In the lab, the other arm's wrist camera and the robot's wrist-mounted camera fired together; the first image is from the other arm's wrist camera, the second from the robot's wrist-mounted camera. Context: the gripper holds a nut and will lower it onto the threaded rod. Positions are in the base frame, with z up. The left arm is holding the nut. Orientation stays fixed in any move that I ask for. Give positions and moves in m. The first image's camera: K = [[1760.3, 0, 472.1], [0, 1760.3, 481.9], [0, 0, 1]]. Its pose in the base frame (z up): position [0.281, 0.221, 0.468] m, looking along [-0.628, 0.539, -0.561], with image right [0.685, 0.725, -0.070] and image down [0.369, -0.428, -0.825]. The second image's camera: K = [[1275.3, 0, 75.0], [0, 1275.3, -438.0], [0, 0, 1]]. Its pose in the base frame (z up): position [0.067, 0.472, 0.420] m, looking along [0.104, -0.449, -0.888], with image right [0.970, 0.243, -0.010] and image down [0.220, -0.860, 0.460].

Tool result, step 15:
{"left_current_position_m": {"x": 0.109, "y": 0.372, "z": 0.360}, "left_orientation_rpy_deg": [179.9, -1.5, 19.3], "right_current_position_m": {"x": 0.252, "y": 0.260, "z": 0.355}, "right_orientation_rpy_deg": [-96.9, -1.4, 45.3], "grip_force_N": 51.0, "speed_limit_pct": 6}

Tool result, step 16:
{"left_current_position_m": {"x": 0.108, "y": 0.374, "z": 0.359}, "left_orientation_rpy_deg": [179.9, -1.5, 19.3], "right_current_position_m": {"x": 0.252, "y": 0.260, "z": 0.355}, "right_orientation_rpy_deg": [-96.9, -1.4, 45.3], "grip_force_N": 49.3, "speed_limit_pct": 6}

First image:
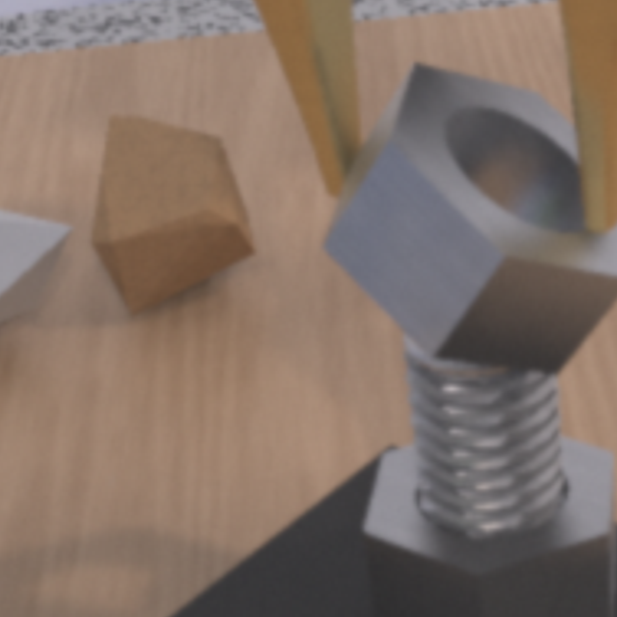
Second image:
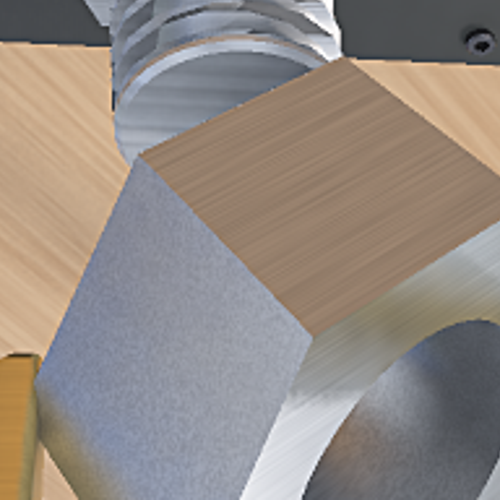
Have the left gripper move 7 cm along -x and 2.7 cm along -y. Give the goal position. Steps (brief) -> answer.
Now at {"x": 0.108, "y": 0.374, "z": 0.359}
Move by {"x": -0.070, "y": -0.027, "z": 0.000}
x: 0.108 - 0.070 = 0.038
y: 0.374 - 0.027 = 0.347
z: 0.359 + 0.000 = 0.359
=> {"x": 0.038, "y": 0.347, "z": 0.359}
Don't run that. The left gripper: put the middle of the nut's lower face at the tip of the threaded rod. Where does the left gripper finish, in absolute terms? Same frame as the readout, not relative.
{"x": 0.108, "y": 0.379, "z": 0.347}
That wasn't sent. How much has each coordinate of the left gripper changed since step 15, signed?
{"x": -0.001, "y": 0.002, "z": -0.001}
